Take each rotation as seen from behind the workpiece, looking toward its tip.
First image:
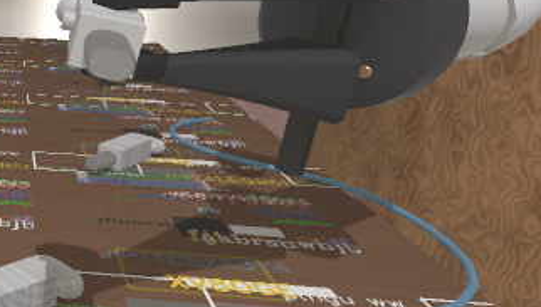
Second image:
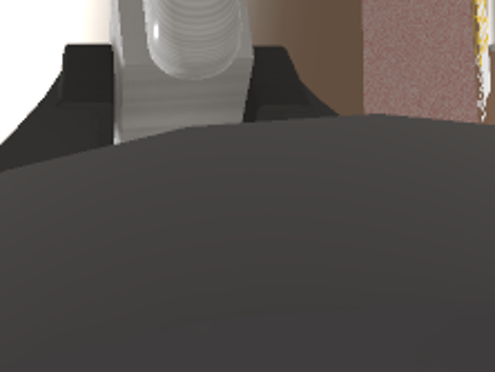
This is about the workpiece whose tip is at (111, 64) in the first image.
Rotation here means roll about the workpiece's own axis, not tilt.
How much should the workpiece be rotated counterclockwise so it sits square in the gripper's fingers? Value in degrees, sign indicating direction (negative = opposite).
-5
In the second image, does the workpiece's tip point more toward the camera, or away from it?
away
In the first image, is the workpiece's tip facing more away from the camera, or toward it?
toward
